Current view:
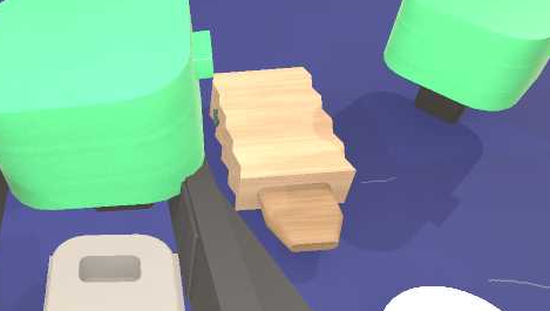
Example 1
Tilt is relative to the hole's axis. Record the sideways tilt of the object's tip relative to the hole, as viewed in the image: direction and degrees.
Right, 9.3°

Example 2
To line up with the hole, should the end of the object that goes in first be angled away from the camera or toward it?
toward

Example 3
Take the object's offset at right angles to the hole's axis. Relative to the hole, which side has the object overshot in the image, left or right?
Right

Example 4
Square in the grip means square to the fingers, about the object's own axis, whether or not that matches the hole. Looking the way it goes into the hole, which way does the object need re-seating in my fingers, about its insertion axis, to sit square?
Counterclockwise

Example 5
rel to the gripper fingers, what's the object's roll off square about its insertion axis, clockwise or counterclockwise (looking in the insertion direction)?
clockwise

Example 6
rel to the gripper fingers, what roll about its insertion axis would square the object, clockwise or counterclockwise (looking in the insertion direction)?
counterclockwise

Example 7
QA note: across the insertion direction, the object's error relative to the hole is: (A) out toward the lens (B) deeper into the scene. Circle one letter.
A

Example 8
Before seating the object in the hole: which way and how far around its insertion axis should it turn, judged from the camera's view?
counterclockwise 4.6°

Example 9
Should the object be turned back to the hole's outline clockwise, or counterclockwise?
counterclockwise
